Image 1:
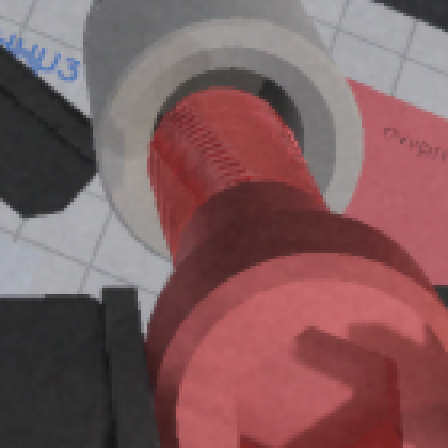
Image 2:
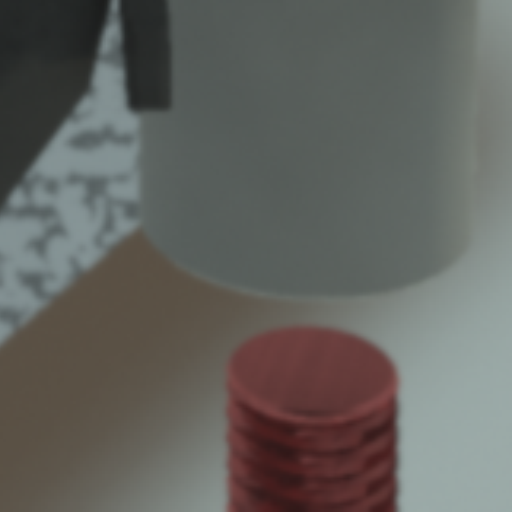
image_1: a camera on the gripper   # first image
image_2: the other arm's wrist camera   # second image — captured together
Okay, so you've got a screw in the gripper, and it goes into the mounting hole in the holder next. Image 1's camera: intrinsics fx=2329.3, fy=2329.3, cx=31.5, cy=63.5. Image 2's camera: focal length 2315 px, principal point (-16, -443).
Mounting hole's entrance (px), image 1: (230, 150)
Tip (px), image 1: (220, 158)
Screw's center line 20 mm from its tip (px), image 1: (255, 250)
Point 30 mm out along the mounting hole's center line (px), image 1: (278, 293)
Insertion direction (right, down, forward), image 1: [-0.01, -0.24, 0.97]
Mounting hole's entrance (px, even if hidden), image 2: (304, 223)
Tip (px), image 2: (312, 367)
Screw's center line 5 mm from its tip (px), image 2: (312, 448)
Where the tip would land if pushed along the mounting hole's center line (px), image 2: (313, 240)
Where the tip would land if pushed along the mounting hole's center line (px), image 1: (210, 127)
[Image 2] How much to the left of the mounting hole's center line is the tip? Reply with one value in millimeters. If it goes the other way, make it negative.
-0.5
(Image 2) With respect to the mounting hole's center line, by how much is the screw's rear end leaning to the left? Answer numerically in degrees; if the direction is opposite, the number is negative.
-1
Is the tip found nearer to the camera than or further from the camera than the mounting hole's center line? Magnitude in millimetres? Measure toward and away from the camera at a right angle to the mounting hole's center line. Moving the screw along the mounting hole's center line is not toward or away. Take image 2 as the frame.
2.1 mm nearer
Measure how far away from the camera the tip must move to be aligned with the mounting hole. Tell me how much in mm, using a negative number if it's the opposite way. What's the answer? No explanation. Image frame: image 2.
2.1
